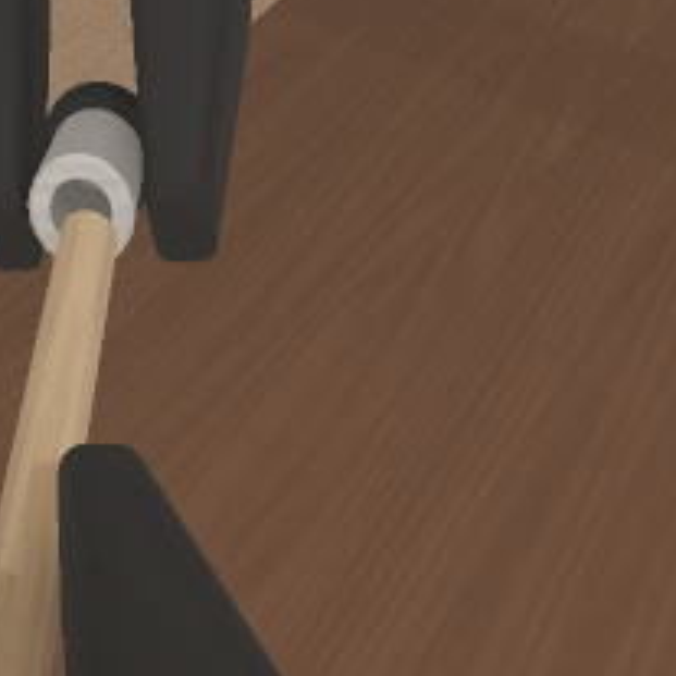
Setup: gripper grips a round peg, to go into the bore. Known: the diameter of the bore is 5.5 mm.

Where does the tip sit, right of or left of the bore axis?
right
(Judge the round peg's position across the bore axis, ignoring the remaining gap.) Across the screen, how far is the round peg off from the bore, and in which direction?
1.2 mm to the right
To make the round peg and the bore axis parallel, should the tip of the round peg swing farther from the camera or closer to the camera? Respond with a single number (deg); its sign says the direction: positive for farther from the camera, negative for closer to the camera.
21
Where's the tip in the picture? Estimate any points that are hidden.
[89, 231]
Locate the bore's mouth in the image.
[80, 211]
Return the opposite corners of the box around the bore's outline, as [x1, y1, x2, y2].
[49, 178, 111, 244]
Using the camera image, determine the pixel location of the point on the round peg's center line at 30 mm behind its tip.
[28, 555]
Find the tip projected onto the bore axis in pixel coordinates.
[76, 224]
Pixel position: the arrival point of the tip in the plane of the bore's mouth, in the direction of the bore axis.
[93, 218]
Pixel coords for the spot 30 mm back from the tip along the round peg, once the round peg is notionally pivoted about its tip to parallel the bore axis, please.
[47, 387]
